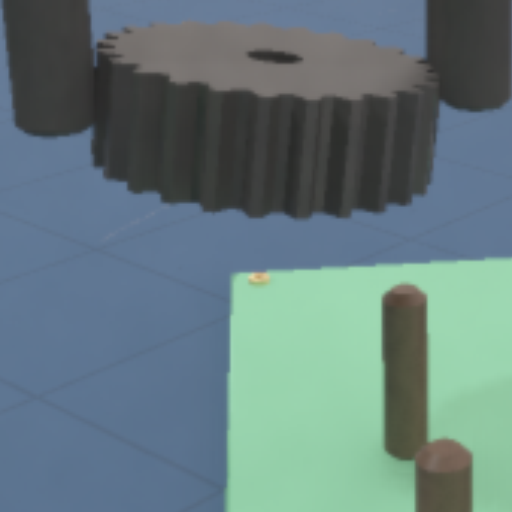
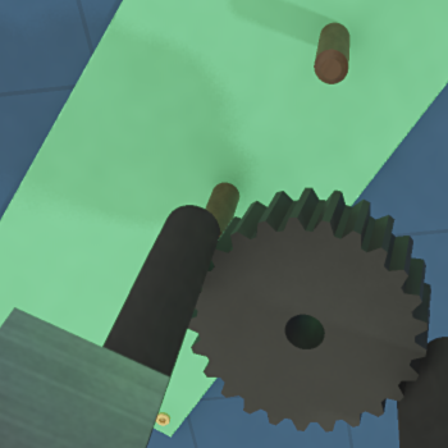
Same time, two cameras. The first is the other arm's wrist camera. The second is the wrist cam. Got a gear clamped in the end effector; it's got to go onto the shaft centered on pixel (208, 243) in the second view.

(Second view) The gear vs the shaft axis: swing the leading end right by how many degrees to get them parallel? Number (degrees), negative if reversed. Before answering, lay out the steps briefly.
Leading end at [318, 294]
10 mm back along its center line: [309, 319]
If it were straight, that would be at [315, 321]
The difference has a component of 6.7 px left
At about 5.42 px/mm, that's 6.7 / 5.42 = 1.2 mm
Its tail end leans asin(1.2 / 10) = 7° that way, so its leading end points right
Answer: -7

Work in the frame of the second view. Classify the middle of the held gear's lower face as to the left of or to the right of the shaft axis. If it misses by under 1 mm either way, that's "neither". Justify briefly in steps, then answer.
Leading end at [318, 294], shaft at [208, 243]
Gap along the axis ≈ 26.5 mm
Pushed straight on, it lands at [323, 235]
Its miss has a component of 110.7 px right
Scale that way ≈ 4.51 px/mm
Offset = 110.7 / 4.51 = 24.5 mm
Answer: Right

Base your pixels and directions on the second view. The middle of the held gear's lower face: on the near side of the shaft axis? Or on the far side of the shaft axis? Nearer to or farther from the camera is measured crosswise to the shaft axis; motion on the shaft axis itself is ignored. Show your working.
The second view: leading end at [318, 294], shaft at [208, 243]
The first view: leading end at [265, 165], shaft at [404, 289]
Let g be the gap along the axis, d the offset away from the second view's camera, and s the offset to the right in the second view
s ≈ 24.6 mm
In the second view it looks 2.0 mm out along the axis: 0.47 g + 0.87 d - 0.12 s = 2.0
In the first view it looks 16.7 mm out along the axis: 0.91 g + 0.36 d - 0.18 s = 16.7
Solving: g = 26.7 mm, d = -8.7 mm
Answer: Near side
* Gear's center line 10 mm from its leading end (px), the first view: [271, 92]
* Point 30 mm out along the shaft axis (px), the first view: [402, 100]
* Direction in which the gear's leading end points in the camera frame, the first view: [-0.14, 0.95, 0.27]
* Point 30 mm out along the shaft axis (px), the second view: [183, 312]
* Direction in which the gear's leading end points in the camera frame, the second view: [0.12, -0.46, 0.88]
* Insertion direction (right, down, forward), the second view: [0.00, -0.49, 0.87]
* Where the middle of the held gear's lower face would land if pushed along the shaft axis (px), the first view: [273, 345]
